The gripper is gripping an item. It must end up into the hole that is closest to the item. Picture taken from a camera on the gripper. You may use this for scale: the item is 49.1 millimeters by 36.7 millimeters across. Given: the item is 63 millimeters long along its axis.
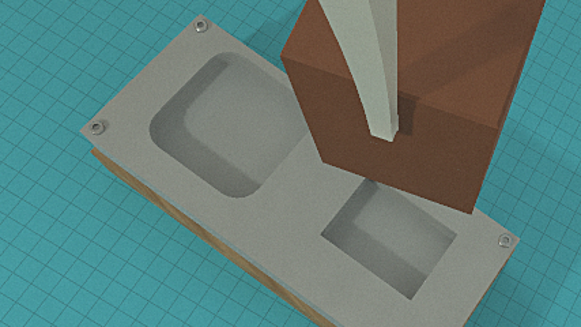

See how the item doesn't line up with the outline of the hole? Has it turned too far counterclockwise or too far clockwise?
counterclockwise
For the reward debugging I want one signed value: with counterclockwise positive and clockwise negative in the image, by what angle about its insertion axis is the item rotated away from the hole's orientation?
15°
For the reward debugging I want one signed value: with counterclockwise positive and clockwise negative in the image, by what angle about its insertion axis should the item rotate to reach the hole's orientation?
-15°
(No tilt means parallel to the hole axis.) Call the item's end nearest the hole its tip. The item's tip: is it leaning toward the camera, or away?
away
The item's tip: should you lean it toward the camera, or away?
toward
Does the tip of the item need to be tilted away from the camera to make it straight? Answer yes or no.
no
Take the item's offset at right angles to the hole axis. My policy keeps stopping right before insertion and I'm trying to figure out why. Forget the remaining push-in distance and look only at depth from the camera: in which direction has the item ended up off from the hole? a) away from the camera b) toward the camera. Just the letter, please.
a
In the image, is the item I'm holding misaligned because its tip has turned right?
Yes
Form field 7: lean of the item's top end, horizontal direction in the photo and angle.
Left, 6°
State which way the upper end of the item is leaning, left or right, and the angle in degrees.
Left, 6 degrees
